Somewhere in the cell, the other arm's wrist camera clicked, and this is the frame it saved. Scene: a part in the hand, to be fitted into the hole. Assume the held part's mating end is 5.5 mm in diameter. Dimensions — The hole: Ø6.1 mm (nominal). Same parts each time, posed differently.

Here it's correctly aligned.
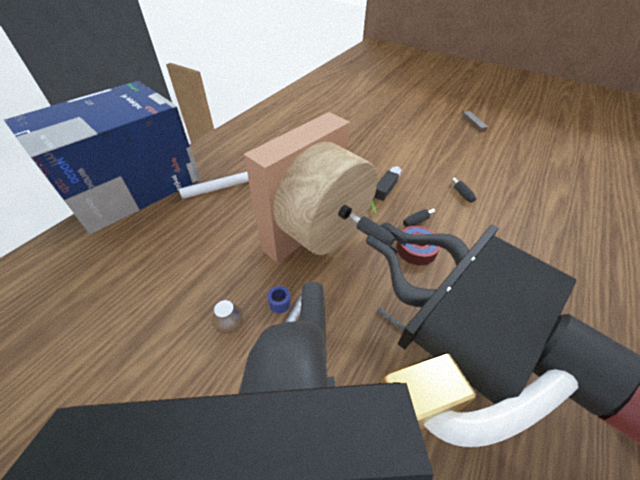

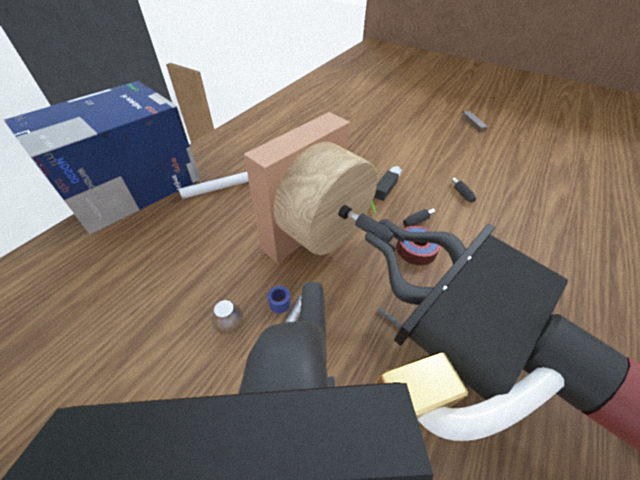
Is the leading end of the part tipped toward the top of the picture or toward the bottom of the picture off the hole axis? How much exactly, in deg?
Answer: 2° down
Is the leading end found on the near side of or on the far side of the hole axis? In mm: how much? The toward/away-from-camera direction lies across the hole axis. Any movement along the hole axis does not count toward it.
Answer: 0.9 mm to the far side
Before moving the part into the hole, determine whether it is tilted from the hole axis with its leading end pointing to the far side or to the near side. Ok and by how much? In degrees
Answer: 2° to the near side
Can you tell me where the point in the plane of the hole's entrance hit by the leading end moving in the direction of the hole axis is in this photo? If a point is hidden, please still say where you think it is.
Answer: (348, 213)

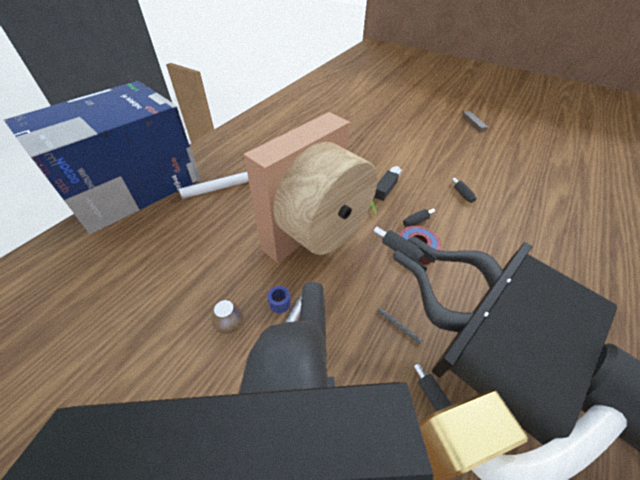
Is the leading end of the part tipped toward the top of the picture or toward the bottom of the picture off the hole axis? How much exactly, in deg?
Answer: 0°
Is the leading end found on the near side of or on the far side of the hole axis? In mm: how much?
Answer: 1.5 mm to the near side
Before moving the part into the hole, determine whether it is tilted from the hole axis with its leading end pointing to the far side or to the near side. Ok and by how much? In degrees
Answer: 0°
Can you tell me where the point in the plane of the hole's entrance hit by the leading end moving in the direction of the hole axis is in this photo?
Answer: (347, 211)

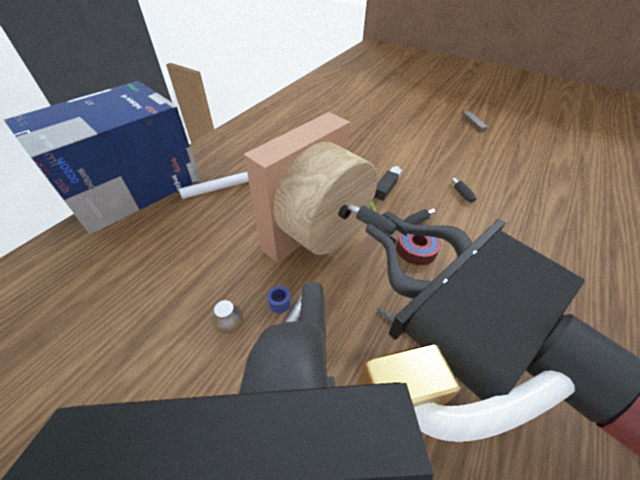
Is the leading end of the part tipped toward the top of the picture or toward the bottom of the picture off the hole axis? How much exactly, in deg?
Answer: 3° down
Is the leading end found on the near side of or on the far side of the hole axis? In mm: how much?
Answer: 7.4 mm to the near side
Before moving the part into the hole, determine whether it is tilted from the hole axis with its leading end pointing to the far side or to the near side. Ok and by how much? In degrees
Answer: 2° to the near side
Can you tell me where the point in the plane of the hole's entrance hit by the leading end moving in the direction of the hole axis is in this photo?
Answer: (348, 205)

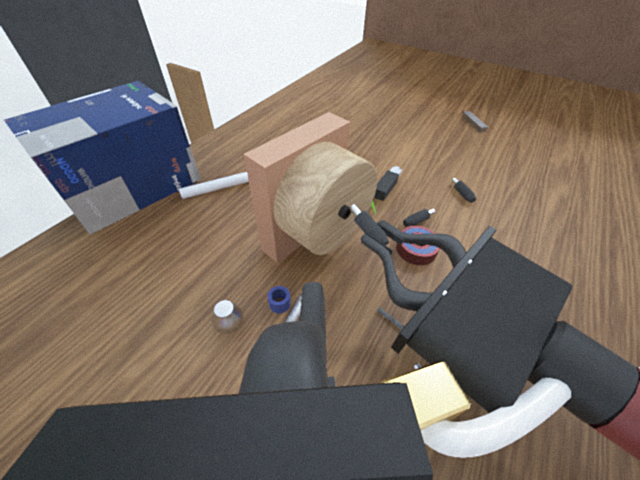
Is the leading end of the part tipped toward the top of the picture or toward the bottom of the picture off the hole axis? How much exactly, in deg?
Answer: 16° up
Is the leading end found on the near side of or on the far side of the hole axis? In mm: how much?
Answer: 7.9 mm to the near side
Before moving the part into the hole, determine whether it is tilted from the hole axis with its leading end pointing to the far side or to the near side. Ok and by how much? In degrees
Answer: 0°
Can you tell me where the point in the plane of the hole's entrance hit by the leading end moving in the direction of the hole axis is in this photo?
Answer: (348, 204)
